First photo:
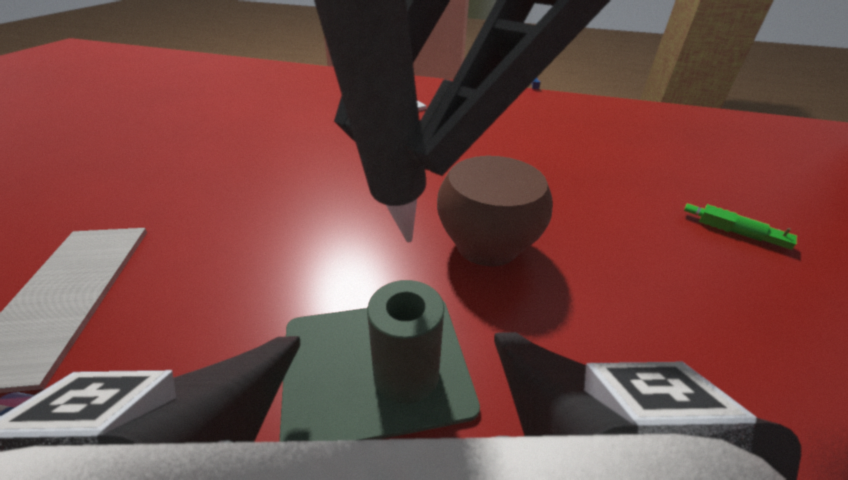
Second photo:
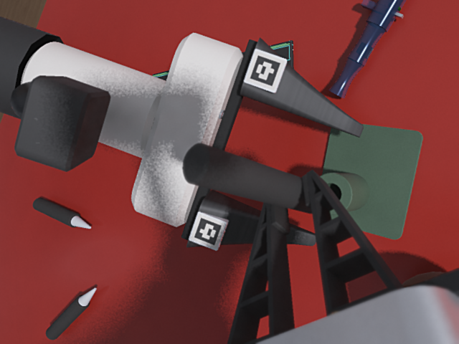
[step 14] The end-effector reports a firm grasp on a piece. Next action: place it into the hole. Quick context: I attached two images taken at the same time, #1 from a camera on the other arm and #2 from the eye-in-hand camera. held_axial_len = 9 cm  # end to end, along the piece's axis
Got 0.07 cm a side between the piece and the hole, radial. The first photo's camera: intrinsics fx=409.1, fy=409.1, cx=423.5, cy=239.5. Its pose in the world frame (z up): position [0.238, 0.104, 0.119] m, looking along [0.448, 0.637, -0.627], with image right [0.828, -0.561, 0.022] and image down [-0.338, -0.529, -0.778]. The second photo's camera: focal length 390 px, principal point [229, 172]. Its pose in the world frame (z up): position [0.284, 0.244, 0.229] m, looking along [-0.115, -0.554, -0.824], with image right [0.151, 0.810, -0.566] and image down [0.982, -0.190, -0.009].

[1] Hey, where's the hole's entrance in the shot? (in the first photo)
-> [405, 306]
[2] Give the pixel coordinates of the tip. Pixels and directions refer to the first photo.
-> [409, 239]
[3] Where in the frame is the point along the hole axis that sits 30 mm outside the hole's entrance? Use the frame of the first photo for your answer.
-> [405, 221]
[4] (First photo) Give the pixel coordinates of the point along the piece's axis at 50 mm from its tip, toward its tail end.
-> [378, 89]
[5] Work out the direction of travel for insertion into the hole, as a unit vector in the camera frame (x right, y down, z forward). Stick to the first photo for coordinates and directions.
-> [-0.02, 0.78, 0.63]
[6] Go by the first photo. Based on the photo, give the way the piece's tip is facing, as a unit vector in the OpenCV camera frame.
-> [0.08, 0.56, 0.82]
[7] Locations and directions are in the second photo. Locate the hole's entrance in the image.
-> [330, 193]
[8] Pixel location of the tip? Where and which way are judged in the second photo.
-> [341, 206]
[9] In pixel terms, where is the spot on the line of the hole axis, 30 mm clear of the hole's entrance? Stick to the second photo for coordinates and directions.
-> [307, 196]
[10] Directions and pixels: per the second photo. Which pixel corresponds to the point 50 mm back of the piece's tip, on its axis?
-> [274, 186]
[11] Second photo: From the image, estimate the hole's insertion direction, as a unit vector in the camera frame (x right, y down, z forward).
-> [0.57, 0.01, 0.82]
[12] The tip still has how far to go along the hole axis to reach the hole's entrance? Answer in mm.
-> 14.8 mm
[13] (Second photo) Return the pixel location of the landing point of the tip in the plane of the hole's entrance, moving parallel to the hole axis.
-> [351, 205]
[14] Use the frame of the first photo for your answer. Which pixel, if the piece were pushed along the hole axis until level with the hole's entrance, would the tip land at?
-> [409, 276]
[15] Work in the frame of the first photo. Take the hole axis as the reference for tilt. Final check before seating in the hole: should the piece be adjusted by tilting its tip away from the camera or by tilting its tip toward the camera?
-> It should be adjusted by tilting its tip 17° toward the camera.
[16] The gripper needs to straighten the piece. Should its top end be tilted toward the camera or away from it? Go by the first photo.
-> away
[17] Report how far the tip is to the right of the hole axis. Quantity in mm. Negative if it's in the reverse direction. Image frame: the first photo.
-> 1.1
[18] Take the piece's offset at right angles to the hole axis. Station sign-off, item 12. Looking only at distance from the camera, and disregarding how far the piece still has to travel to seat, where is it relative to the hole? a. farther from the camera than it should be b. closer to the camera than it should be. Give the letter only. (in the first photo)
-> a
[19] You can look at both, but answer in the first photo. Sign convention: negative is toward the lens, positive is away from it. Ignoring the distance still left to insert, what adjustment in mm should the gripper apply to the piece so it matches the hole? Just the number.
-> -12.0
